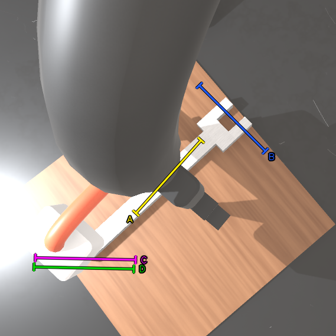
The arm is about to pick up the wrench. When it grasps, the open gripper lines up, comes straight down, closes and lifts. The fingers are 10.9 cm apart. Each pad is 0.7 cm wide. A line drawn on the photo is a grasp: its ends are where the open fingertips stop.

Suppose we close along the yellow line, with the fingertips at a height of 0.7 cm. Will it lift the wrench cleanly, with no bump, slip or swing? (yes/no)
no
